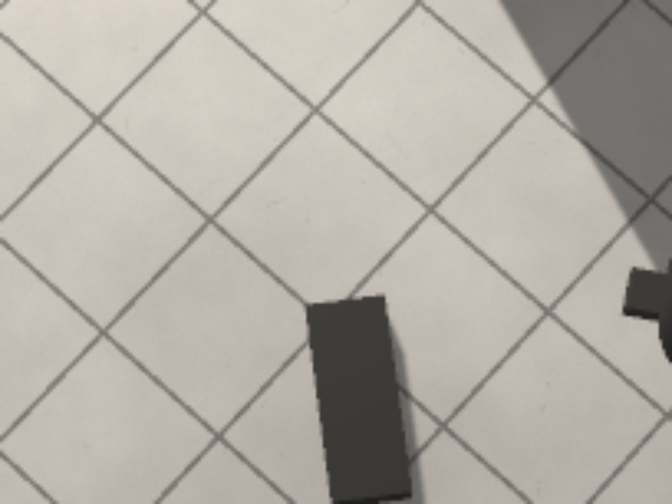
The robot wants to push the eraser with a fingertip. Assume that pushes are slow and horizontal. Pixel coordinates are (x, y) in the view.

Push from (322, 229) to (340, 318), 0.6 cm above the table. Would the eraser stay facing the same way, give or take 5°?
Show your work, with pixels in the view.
In the view, it goes mostly down.
The center of mass is at (358, 402).
The push's line passes through the center of mass.
Pushing down, through the center of mass, slides it with almost no turn.
Answer: Yes.
